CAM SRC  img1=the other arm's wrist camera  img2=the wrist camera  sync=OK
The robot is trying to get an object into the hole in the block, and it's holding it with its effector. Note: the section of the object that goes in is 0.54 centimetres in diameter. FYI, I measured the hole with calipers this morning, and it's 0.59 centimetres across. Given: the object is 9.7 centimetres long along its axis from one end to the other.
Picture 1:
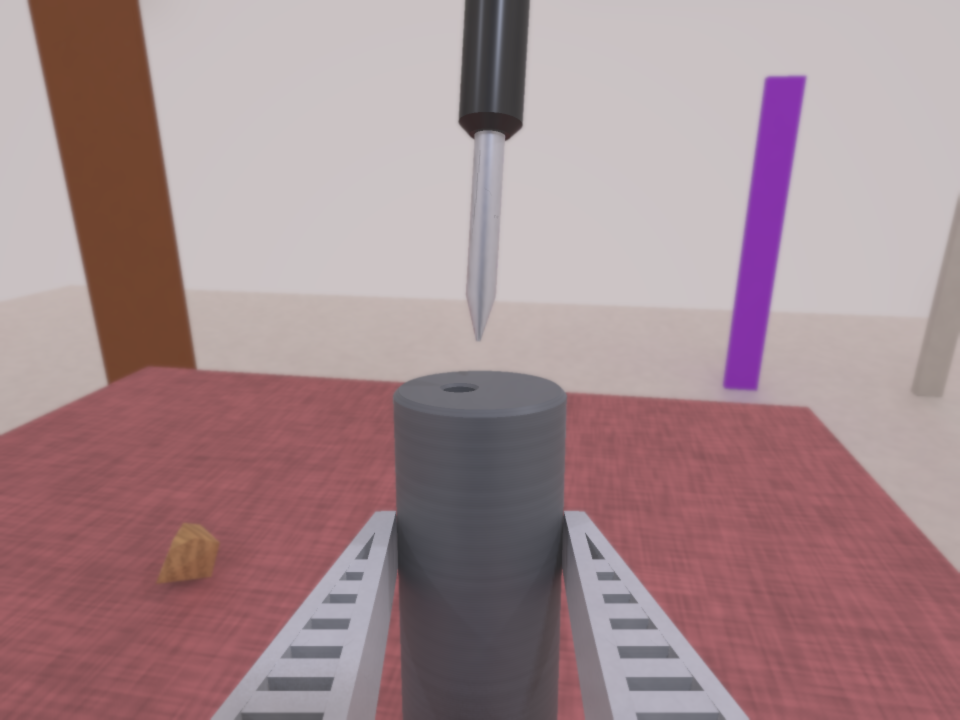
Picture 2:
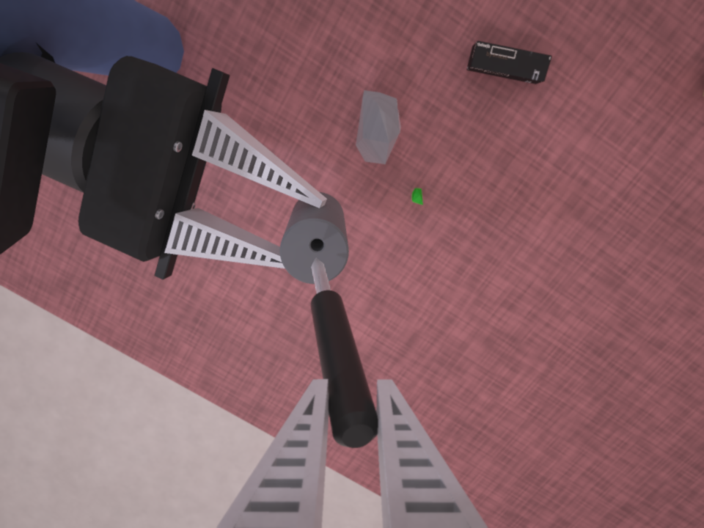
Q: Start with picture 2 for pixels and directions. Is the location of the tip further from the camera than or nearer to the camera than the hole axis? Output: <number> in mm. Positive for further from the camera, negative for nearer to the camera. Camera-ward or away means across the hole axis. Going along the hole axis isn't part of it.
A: 3
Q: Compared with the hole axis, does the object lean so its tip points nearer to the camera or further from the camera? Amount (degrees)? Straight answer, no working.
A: nearer, 6°
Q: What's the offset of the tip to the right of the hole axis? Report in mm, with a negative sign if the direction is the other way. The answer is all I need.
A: 0
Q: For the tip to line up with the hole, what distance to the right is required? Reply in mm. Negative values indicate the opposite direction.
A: 0
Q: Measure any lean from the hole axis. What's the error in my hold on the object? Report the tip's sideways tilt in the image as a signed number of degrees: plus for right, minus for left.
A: -8°
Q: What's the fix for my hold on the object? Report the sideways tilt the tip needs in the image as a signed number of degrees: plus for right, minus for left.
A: 8°
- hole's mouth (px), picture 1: (459, 387)
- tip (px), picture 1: (478, 341)
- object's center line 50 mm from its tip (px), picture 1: (494, 53)
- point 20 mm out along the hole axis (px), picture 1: (458, 273)
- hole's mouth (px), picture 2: (317, 245)
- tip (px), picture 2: (315, 258)
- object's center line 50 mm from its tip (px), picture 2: (331, 323)
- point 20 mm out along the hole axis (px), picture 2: (315, 260)
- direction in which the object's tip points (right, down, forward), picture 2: [-0.17, -0.43, 0.89]
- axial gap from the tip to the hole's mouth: 8 mm
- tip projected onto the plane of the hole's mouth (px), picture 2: (316, 252)
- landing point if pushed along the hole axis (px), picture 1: (478, 386)
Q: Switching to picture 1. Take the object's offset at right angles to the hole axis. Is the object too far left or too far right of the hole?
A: right
